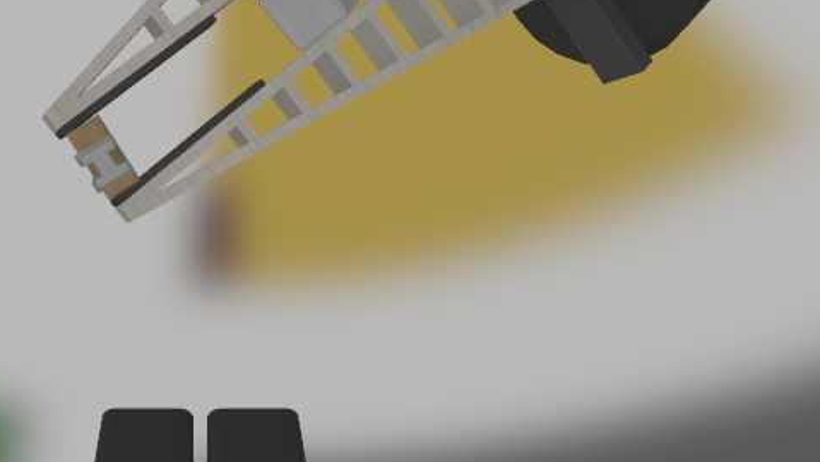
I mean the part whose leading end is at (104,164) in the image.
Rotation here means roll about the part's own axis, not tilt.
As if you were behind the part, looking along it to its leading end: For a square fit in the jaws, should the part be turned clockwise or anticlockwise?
clockwise
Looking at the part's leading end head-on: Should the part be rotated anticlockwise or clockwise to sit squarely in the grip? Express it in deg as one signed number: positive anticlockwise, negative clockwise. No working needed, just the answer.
6
